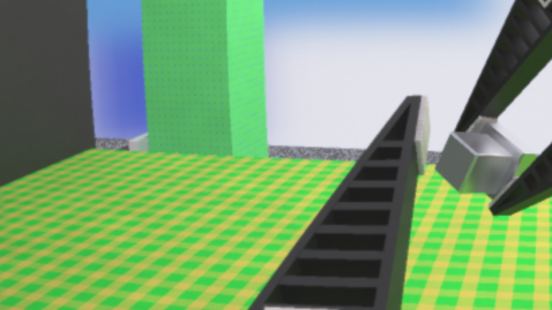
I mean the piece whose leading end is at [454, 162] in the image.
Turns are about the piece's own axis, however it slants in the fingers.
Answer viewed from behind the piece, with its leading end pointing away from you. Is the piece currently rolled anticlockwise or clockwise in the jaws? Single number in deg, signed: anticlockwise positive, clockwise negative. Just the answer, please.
-19

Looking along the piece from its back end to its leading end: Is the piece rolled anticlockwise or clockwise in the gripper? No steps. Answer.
clockwise

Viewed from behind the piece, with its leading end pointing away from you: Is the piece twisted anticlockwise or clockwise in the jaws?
clockwise

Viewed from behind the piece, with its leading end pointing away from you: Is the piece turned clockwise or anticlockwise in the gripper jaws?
clockwise
